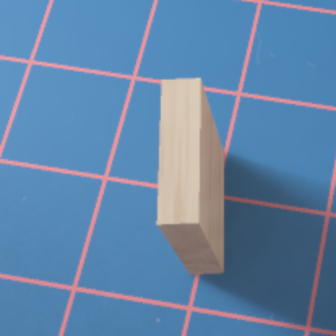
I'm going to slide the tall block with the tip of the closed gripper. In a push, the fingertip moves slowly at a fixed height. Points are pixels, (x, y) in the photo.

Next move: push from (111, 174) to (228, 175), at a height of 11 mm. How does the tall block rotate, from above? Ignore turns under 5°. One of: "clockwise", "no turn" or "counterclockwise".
clockwise
